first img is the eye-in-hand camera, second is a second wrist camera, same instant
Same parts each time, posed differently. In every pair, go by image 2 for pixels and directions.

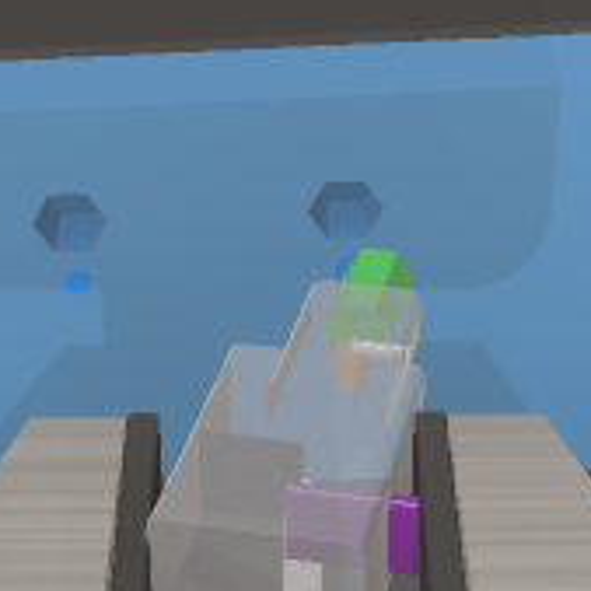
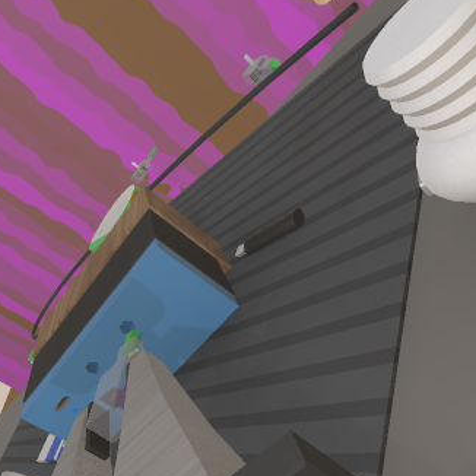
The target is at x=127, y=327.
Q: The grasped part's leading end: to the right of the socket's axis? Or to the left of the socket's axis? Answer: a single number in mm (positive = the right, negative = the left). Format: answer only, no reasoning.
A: +2.1
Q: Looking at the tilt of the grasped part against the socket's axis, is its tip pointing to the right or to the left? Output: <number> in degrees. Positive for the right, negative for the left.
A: +11.0
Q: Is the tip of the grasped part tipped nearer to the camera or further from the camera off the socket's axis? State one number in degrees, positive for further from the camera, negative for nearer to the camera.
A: -7.6
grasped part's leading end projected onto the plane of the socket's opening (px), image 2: x=133, y=324
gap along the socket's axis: 7.9 mm

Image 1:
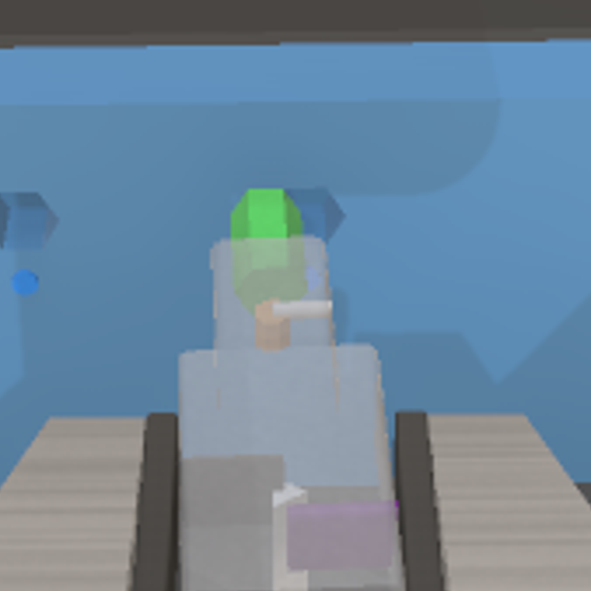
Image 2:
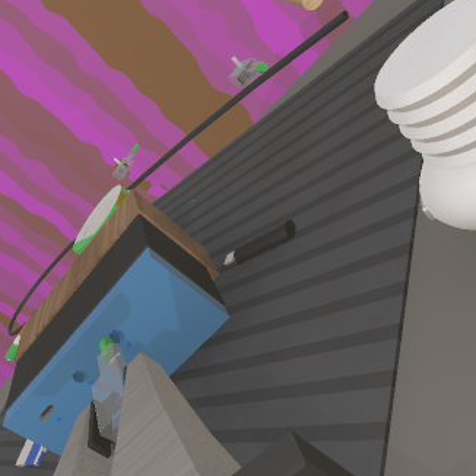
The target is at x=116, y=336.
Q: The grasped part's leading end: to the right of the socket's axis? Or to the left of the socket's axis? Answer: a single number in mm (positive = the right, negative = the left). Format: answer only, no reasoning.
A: -3.6
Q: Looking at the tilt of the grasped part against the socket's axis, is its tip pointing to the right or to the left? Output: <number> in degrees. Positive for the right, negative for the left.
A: -6.5
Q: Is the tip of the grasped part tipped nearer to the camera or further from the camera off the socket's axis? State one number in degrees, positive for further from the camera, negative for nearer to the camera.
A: -3.2
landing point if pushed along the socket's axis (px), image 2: x=106, y=339
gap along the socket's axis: 2.5 mm

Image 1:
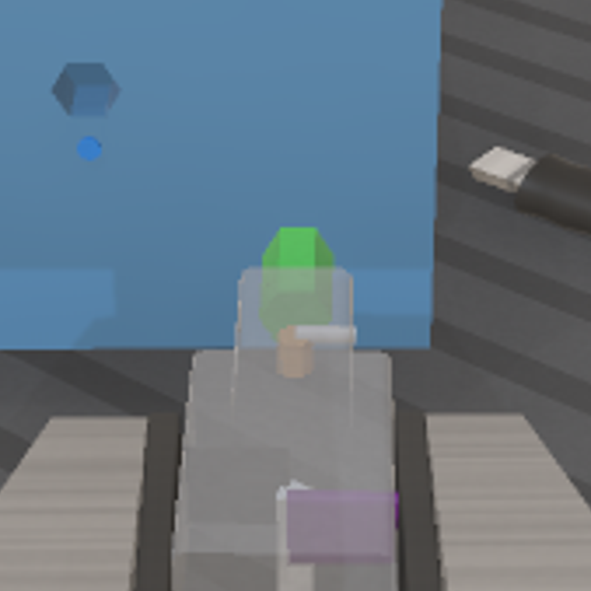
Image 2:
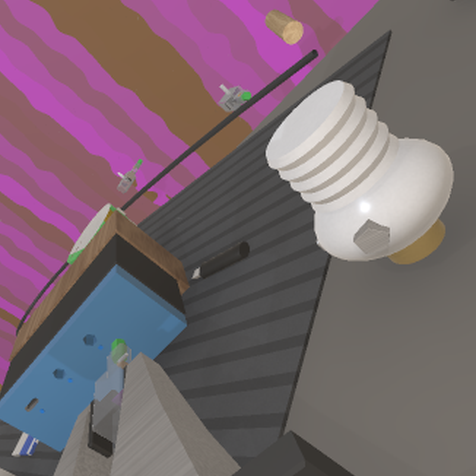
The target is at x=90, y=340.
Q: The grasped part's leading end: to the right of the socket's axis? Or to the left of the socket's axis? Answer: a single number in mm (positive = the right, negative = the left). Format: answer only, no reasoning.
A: +10.6
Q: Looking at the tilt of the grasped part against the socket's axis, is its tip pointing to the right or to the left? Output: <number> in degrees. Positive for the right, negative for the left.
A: +0.3
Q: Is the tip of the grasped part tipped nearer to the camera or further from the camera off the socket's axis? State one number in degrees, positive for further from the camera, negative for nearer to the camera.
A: -1.5
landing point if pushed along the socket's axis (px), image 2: x=118, y=310
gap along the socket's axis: 24.0 mm

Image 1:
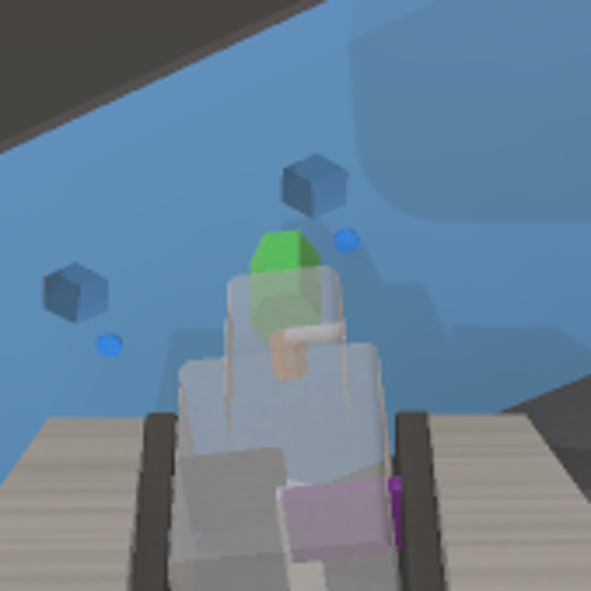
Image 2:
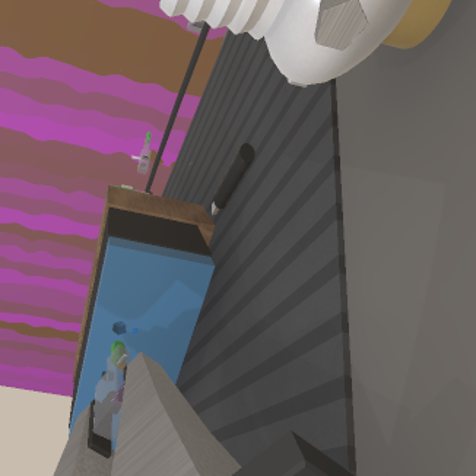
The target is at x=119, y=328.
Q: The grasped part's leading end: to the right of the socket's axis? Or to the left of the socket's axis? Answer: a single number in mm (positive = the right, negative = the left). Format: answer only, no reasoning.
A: -0.7
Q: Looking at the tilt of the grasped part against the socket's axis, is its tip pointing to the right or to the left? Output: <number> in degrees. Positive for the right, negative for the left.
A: 0.0
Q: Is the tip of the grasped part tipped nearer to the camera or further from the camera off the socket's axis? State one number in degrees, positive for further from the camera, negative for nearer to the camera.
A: 0.0
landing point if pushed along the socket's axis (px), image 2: x=118, y=334
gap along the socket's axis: 8.3 mm
